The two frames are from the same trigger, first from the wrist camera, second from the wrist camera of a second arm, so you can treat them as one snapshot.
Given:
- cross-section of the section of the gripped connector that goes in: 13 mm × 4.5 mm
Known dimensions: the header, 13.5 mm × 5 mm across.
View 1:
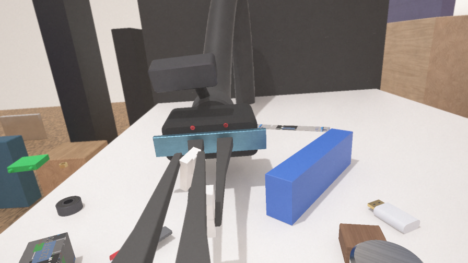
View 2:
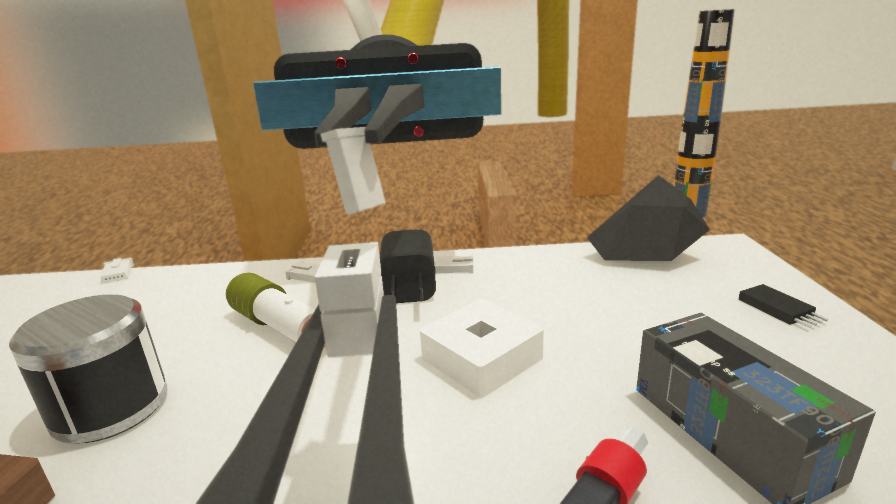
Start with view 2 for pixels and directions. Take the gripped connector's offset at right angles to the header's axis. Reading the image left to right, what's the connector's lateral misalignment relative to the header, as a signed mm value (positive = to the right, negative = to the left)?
+6.3 mm

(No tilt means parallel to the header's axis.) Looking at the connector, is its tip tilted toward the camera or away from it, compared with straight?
toward

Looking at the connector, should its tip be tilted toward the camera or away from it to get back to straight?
away

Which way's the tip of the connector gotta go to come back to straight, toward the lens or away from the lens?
Away

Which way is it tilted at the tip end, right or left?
right

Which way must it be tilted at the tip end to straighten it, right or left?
left

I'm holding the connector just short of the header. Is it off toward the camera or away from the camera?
It's off away from the camera.

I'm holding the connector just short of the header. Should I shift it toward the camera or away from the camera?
I should shift it toward the camera.
